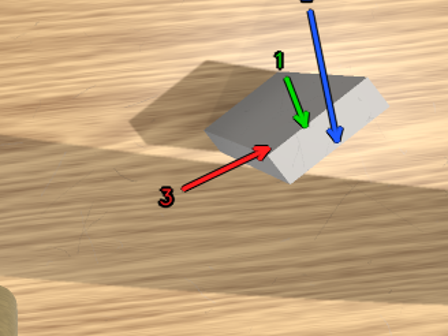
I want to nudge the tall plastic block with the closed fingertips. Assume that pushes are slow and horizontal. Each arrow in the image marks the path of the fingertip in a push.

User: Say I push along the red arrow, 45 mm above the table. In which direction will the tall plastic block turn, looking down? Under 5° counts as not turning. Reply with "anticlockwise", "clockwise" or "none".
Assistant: anticlockwise
